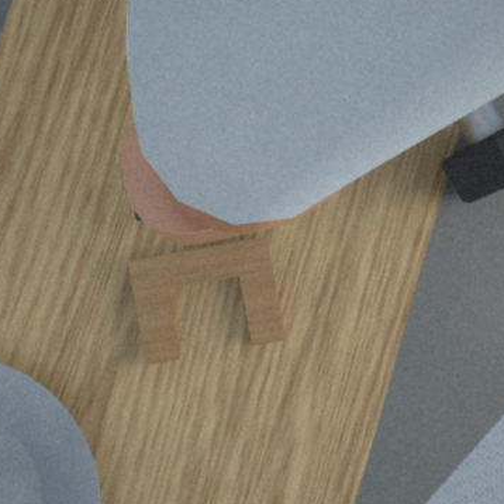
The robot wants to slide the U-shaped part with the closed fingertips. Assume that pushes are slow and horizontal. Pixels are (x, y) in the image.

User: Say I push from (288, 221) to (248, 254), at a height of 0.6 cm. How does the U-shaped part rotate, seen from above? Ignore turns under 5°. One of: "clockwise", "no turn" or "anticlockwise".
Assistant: no turn
